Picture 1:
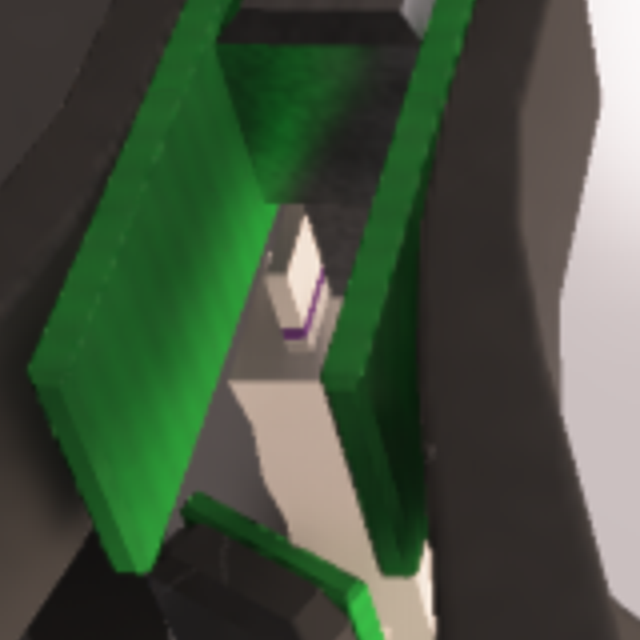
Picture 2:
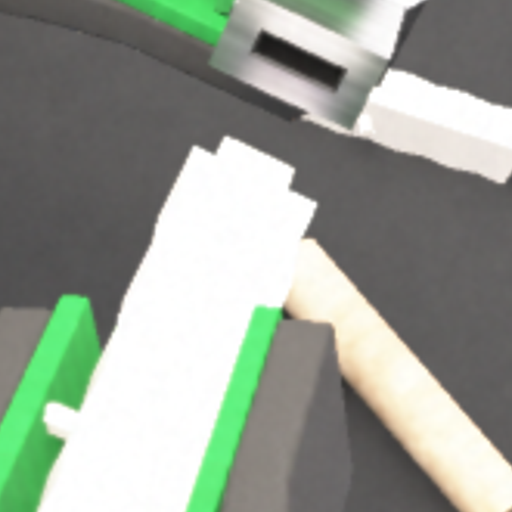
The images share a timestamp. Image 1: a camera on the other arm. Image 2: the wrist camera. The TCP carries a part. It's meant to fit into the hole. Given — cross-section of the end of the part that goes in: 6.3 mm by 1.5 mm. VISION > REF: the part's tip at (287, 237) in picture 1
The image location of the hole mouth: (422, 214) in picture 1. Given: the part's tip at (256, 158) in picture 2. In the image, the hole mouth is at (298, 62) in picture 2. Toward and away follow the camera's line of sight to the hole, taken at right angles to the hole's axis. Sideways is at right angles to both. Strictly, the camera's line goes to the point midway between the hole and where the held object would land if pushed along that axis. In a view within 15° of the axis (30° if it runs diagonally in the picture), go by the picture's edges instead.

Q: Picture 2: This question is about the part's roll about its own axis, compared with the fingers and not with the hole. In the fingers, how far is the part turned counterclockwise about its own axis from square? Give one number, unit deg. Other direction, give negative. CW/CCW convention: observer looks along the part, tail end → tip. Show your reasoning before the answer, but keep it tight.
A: Across its tip, its midline runs from (222, 142) to (290, 174)
Square in the fingers, that would run from (220, 157) to (293, 159)
So it's rolled about 29° clockwise
Final answer: -29
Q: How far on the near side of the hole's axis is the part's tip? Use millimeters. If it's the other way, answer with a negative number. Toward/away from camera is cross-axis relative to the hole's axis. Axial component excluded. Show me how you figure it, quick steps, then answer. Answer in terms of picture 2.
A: Picture 2: tip at (256, 158), hole at (298, 62)
Picture 1: tip at (287, 237), hole at (422, 214)
Let g be the gap along the axis, d the offset away from picture 2's camera, and s the offset to the right in picture 2
s ≈ -0.5 mm
In picture 2 it looks 9.0 mm out along the axis: 0.56 g + 0.83 d = 9.0
In picture 1 it looks -0.8 mm out along the axis: 0.69 g - 0.32 d - 0.65 s = -0.8
Solving: g = 2.6 mm, d = 9.1 mm
Final answer: -9.1
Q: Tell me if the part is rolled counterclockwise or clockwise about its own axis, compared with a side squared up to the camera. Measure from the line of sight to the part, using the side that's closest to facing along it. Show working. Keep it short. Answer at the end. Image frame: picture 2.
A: Across its tip, its midline runs from (222, 142) to (290, 174)
Square to the camera, that would run from (221, 145) to (291, 171)
So it's rolled about 6° clockwise
Final answer: clockwise
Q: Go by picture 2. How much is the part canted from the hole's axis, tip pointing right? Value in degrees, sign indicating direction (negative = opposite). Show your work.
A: Tip at (256, 158)
30 mm back along its center line: (170, 389)
If it were straight, that would be at (170, 389)
The difference has a component of 0.0 px right
At about 13.98 px/mm, that's 0.0 / 13.98 = 0.0 mm
Its tail end leans asin(0.0 / 30) = 0° that way
Final answer: 0
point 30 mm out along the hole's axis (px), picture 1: (493, 496)
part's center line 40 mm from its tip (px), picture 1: (398, 590)
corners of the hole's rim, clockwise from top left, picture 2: (263, 32), (343, 70), (332, 90), (253, 53)
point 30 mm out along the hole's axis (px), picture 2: (217, 282)
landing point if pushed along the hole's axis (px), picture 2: (263, 141)
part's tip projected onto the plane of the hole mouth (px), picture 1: (278, 209)
